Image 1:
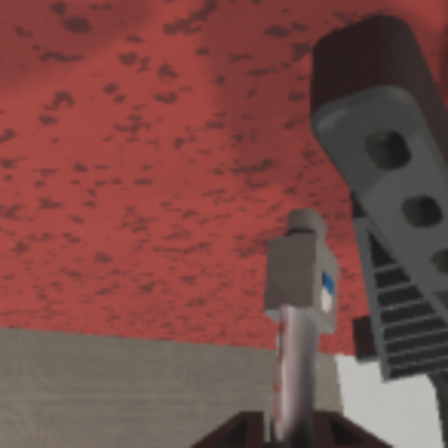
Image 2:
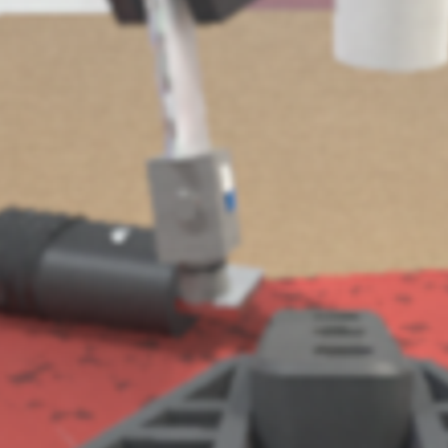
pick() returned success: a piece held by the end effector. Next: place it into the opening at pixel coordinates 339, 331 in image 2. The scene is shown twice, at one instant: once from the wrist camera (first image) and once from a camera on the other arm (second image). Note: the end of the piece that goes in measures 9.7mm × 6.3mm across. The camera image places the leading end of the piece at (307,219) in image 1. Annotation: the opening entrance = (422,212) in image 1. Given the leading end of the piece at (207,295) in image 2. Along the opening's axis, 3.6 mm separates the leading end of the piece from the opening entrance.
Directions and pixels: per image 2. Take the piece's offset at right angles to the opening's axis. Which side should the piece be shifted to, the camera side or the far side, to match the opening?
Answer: The camera side, 13 mm.

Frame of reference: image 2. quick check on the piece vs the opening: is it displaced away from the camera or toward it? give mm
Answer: away from the camera, 13 mm

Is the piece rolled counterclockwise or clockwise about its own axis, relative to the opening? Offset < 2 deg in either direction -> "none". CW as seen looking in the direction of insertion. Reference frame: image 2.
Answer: clockwise

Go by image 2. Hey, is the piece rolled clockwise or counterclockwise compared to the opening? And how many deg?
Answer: clockwise, 6 deg

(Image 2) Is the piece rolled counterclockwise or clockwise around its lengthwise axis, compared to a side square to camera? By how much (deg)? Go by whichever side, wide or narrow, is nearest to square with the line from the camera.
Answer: Can't tell exactly from this view: probably between 29 deg clockwise and 0 deg. A closer look or another angle would help.

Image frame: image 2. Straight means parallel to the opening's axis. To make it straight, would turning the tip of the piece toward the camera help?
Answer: Yes

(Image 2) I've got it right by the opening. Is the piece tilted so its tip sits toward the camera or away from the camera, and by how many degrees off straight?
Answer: Tip away from the camera, 6°

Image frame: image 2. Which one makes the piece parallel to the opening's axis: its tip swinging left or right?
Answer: left

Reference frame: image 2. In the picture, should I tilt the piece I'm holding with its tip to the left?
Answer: Yes

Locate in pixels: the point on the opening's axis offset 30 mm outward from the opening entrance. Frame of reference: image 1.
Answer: (427,351)

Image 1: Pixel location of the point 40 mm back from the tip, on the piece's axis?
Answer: (293,423)

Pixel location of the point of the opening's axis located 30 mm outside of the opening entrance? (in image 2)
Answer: (342,105)

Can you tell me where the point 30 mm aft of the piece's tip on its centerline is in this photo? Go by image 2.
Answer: (180,84)

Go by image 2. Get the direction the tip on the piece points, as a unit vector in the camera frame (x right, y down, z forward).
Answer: [0.09, 0.96, 0.27]

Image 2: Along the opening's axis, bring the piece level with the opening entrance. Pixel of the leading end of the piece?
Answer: (207,320)

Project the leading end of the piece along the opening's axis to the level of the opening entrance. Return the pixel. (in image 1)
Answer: (307,203)

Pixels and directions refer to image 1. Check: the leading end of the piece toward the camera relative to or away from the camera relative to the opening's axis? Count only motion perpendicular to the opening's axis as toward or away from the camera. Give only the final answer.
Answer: toward

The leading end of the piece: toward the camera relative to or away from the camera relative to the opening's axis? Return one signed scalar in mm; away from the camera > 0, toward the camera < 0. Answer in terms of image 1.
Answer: -4
